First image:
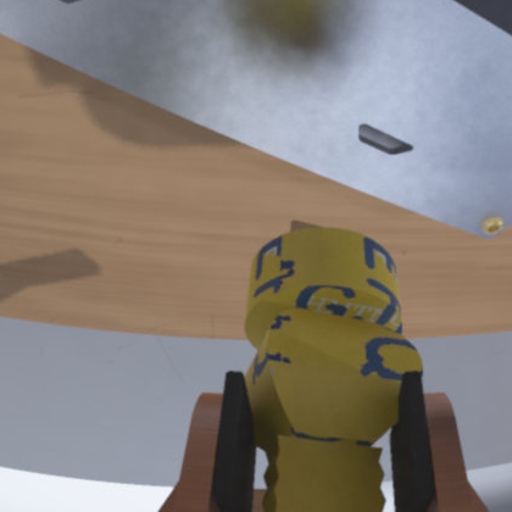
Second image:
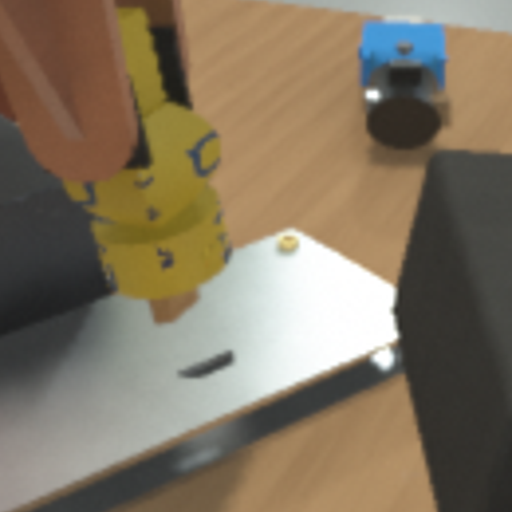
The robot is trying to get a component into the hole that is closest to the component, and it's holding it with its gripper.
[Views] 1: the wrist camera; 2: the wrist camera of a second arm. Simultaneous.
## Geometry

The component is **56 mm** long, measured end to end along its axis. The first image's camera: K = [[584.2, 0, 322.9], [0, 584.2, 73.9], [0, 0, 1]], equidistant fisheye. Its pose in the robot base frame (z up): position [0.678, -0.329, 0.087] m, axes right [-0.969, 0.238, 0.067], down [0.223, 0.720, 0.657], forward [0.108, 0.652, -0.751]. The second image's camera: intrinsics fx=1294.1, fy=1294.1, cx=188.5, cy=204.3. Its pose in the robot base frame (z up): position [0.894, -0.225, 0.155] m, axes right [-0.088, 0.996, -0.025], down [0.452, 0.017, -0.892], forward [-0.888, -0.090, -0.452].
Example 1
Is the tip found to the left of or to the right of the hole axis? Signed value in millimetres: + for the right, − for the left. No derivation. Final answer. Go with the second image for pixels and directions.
-5
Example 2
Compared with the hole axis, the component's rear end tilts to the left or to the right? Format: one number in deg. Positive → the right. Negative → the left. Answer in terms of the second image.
-11
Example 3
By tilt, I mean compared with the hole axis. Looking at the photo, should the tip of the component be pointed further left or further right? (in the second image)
It should be pointed further left.
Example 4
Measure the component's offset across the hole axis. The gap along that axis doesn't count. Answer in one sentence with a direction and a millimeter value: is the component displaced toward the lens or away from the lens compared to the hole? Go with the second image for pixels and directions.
It is displaced 12 mm toward the lens.
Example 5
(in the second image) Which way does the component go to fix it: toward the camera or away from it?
Away from the camera, 12 mm.
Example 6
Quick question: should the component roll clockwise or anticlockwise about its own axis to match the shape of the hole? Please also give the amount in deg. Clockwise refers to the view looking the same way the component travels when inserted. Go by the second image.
clockwise, 17°
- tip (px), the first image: (323, 233)
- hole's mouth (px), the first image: (382, 141)
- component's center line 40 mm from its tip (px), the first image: (323, 455)
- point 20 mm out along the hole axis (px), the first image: (398, 226)
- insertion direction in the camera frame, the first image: [-0.07, -0.66, 0.75]
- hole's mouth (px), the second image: (209, 366)
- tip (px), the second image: (181, 308)
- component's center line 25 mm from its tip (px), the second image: (149, 188)
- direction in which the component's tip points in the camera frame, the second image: [0.22, 0.87, 0.44]
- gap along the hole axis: 21 mm
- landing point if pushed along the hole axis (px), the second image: (184, 402)
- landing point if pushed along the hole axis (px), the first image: (316, 142)
